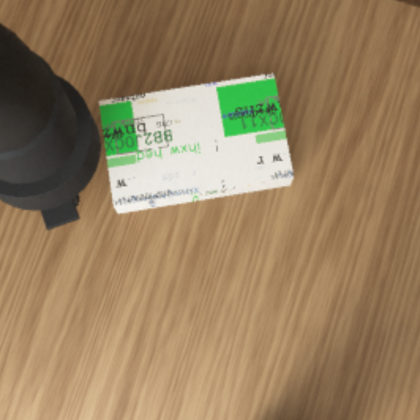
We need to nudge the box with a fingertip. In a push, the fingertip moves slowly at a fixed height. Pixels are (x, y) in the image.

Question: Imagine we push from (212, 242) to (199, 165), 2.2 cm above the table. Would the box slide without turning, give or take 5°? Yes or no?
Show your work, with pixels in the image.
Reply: In the image, it goes mostly up.
The center of mass is at (195, 143).
The push's line passes through the center of mass.
Pushing up, through the center of mass, slides it with almost no turn.
Answer: Yes
